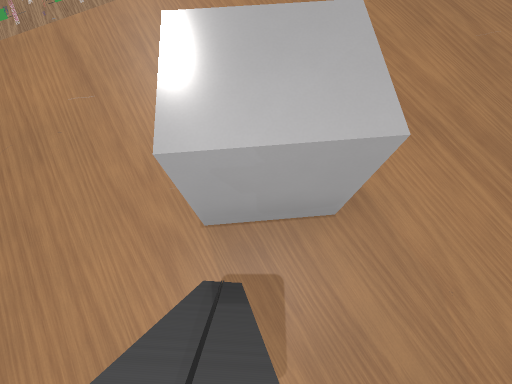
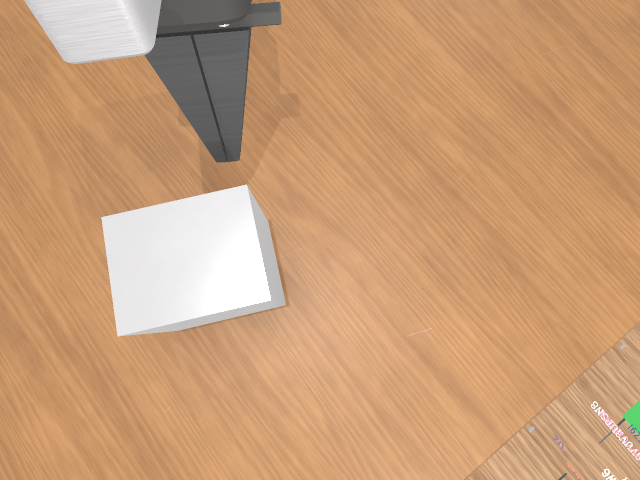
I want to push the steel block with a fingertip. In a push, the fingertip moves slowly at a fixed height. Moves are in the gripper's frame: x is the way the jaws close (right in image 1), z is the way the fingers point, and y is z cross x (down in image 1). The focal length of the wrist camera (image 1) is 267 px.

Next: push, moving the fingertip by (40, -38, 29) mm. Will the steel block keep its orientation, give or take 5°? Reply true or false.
false
